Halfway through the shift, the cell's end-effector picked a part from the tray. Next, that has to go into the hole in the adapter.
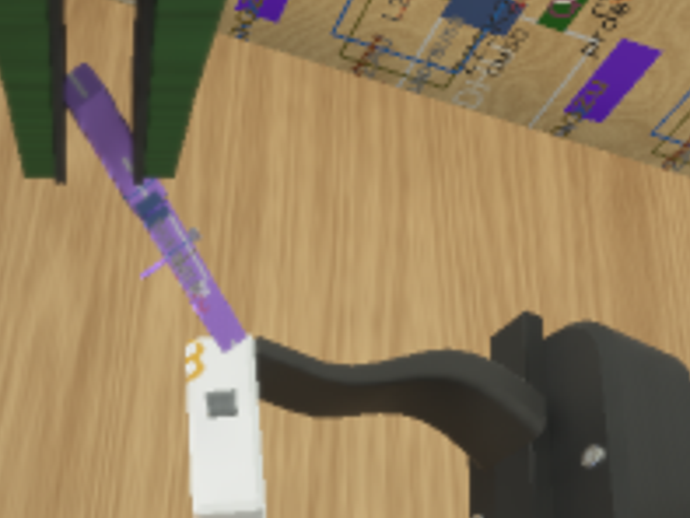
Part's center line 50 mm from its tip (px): (121, 155)
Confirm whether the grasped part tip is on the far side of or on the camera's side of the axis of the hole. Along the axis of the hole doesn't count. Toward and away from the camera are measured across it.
Far side
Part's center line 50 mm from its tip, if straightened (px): (209, 128)
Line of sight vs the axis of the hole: 32°
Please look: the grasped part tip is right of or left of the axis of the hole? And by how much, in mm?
Right, 2.8 mm
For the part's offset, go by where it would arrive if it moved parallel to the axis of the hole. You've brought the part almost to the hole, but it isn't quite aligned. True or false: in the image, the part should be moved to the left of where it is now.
True
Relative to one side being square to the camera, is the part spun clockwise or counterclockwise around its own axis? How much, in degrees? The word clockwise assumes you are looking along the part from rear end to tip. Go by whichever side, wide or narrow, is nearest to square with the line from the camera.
Hard to tell from this view: probably between 6° clockwise and 29° counterclockwise. I'd look again from closer, or from another side.
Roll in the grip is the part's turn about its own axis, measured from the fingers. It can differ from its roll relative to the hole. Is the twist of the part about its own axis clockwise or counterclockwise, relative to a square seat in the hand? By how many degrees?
Can't tell exactly from this view: somewhere between 19° counterclockwise and 55° counterclockwise. I'd look again from closer, or from another side.
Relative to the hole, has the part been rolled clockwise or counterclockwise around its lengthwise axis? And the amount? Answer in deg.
Unclear from this view: somewhere between 0° and 35° counterclockwise. A closer look or another angle would help.
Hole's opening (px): (221, 403)
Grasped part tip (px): (229, 337)
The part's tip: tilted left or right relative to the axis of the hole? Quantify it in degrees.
Right, 15°
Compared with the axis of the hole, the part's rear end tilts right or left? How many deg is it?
Left, 15°
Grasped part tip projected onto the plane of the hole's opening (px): (233, 373)
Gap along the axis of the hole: 11.8 mm
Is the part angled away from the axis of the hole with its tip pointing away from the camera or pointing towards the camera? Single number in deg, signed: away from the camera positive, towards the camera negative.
1
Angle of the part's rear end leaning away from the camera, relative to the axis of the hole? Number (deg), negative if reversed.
-1
